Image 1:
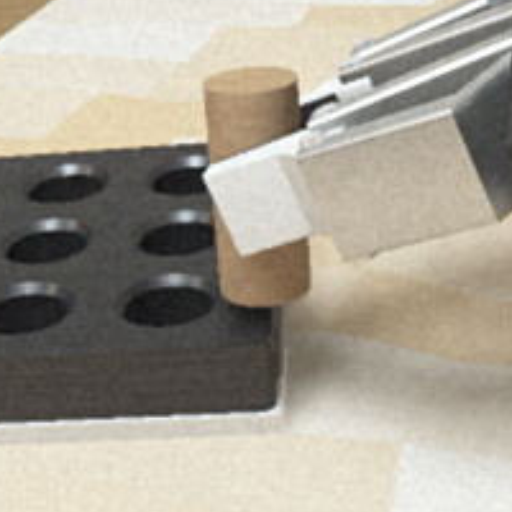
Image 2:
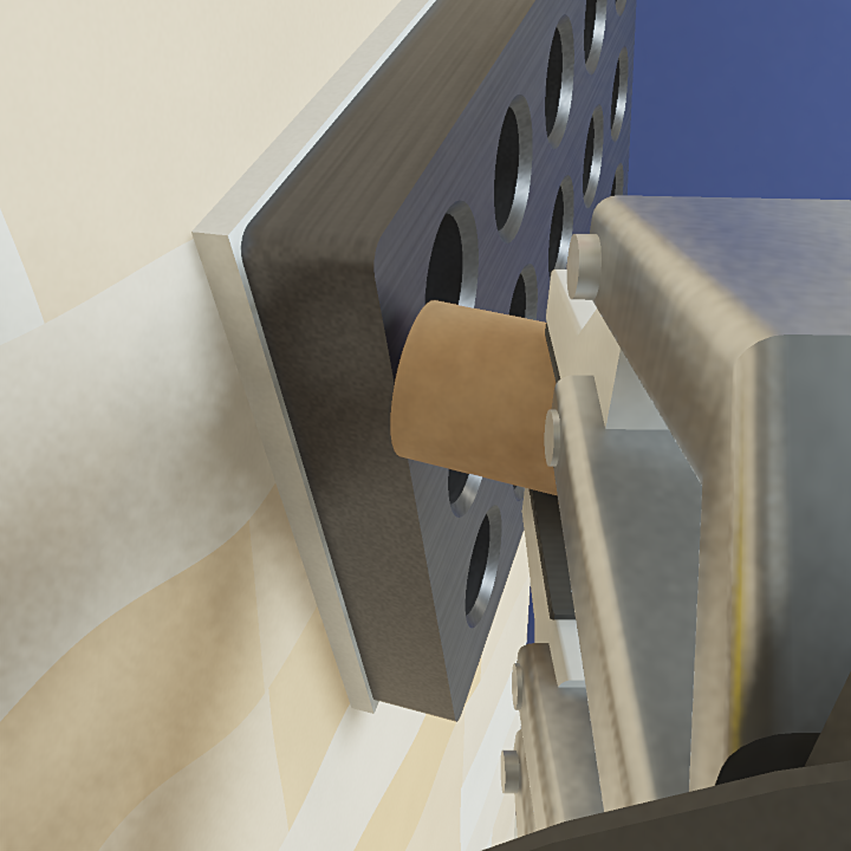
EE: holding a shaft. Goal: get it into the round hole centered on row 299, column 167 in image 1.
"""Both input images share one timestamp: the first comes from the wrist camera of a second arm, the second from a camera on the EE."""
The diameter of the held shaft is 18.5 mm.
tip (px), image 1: (266, 287)
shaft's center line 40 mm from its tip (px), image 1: (251, 99)
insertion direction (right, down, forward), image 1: [0.12, 0.88, 0.46]
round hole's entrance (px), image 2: (453, 286)
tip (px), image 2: (419, 379)
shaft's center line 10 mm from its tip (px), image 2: (502, 397)
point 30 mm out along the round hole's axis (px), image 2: (683, 312)
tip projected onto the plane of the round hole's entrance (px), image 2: (397, 376)
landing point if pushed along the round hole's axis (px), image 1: (267, 299)
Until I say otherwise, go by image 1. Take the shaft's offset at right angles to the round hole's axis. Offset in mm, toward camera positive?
4.4 mm
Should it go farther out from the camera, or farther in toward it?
Farther out from the camera, 4.4 mm.
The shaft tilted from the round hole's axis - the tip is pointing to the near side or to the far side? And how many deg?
near side, 5°
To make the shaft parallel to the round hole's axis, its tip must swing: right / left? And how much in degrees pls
right, 1°
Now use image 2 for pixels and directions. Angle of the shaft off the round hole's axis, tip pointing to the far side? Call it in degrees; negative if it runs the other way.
-3
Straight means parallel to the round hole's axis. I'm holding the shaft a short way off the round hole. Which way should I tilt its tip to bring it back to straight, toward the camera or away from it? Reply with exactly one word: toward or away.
away
